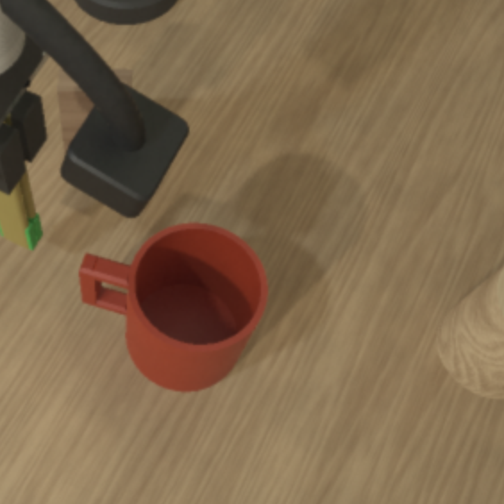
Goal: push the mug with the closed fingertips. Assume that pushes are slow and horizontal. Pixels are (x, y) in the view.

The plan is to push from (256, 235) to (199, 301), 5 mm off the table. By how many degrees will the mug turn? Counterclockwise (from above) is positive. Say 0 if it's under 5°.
0
